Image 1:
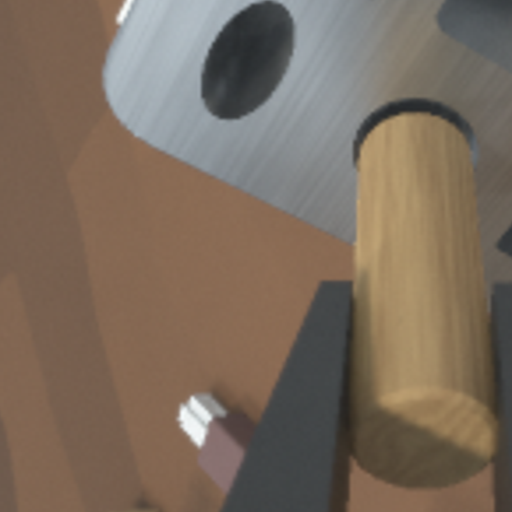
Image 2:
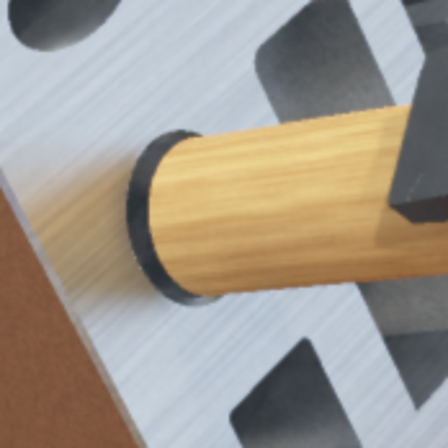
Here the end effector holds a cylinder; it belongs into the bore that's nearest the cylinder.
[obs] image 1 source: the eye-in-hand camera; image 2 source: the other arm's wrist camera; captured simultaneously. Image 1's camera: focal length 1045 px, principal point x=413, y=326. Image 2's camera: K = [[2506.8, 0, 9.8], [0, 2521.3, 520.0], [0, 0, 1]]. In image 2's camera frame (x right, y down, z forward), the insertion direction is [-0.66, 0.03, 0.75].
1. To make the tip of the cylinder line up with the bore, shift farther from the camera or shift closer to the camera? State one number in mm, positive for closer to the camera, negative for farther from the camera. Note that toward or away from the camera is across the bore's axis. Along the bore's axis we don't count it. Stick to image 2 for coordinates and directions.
0.0
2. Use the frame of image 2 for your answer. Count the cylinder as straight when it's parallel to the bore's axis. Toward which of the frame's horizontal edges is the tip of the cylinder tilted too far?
Toward the top edge
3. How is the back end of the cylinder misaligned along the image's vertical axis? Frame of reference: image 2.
Tilted down
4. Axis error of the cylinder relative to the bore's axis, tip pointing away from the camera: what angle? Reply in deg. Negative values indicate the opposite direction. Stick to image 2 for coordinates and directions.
-1
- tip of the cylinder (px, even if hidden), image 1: x=415, y=159
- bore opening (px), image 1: x=415, y=153
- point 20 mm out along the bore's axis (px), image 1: x=414, y=224
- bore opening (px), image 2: x=189, y=218
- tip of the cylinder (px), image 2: x=198, y=217
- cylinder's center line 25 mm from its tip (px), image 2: x=365, y=196
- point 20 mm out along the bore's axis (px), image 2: x=318, y=196
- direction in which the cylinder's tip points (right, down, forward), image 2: [-0.67, 0.00, 0.74]
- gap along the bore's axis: 1.5 mm
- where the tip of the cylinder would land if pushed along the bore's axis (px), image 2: x=189, y=219
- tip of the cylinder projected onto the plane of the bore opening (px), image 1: x=415, y=154
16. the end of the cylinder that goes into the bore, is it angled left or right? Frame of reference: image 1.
left
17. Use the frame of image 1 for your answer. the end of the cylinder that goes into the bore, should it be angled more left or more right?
right
